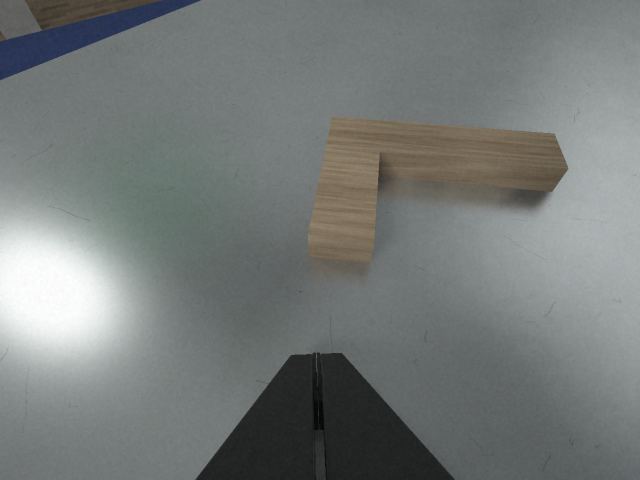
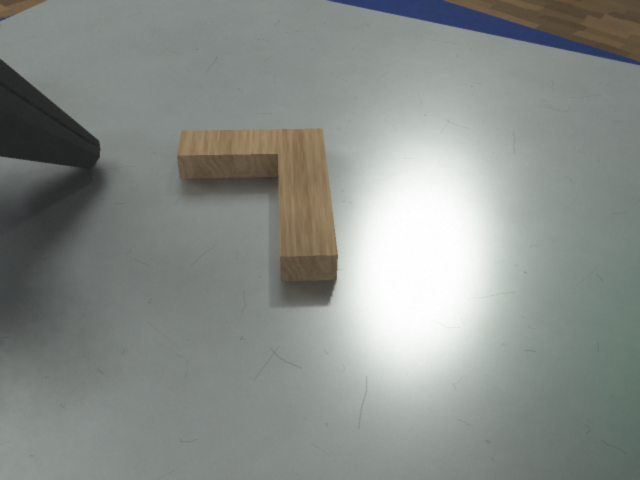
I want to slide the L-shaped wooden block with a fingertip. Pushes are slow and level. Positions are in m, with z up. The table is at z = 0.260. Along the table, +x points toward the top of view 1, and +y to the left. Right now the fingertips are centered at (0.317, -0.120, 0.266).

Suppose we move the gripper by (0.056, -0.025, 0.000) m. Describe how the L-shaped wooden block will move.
It slides along with almost no turn.

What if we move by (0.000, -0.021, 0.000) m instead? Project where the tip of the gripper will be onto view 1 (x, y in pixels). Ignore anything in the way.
(382, 364)

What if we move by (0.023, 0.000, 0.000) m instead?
(317, 301)

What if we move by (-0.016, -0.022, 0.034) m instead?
(414, 388)

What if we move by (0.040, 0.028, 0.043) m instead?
(221, 181)
